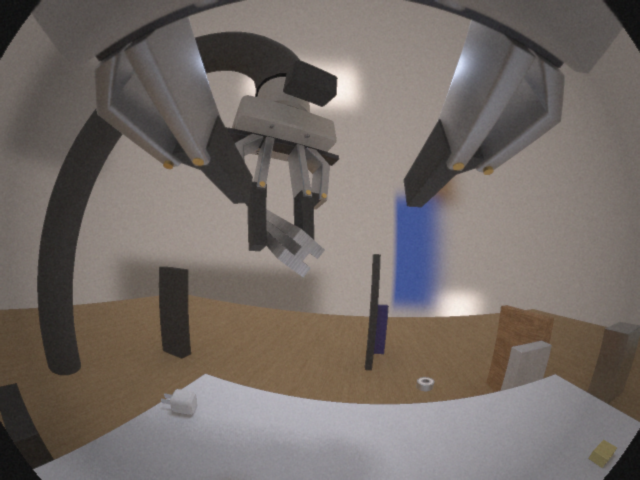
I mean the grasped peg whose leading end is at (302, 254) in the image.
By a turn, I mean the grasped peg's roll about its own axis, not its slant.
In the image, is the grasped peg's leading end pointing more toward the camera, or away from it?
toward
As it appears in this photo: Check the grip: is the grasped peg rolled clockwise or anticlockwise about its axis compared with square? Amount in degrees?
clockwise, 31°
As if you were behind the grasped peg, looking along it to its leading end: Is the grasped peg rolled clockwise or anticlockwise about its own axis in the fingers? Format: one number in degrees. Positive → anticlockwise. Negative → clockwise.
31
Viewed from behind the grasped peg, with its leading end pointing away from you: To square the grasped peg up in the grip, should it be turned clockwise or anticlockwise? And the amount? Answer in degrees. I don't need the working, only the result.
clockwise, 31°
